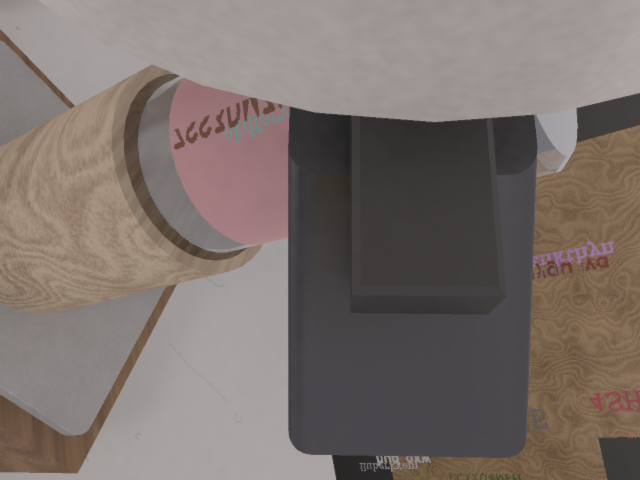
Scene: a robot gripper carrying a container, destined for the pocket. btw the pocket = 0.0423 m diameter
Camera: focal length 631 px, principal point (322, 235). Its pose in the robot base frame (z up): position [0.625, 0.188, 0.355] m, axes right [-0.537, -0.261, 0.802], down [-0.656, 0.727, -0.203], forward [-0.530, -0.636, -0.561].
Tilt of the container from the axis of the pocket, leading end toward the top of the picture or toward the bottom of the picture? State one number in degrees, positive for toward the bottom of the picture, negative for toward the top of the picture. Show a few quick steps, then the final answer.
Leading end at (204, 167)
20 mm back along its center line: (276, 141)
If it were straight, that would be at (276, 140)
The difference has a component of 1.4 px toward the bottom of the picture
At about 5.22 px/mm, that's 1.4 / 5.22 = 0.3 mm
Its back end leans asin(0.3 / 20) = 1° that way, so its leading end points toward the top of the picture
Final answer: -1
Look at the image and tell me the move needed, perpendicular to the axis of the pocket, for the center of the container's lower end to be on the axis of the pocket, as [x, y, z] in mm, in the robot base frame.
[-1.9, -3.9, 0.0]
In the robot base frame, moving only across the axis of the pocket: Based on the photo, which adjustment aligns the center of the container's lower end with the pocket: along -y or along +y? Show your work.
Move toward the bottom of the picture ≈ -0.2 mm, along [-0.88, 0.47, 0.00]
Move to the far side ≈ 4.4 mm, along [-0.47, -0.88, 0.00]
y: -0.2 × 0.47 + 4.4 × -0.88 = -4.0 mm
Final answer: -y
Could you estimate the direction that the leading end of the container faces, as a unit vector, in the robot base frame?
[0.01, -0.01, -1.00]
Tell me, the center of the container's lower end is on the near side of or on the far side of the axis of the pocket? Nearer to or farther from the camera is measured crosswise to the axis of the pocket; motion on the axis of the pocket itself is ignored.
Near side
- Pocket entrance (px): (203, 166)
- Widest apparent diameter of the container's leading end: 159 px
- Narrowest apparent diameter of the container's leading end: 108 px
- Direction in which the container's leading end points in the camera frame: [-0.81, 0.19, 0.56]
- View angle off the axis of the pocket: 48°
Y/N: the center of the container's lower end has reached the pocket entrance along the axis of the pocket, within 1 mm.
No
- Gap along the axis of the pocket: 4.0 mm
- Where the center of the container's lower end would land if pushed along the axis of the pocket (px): (191, 172)
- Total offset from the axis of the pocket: 4.4 mm
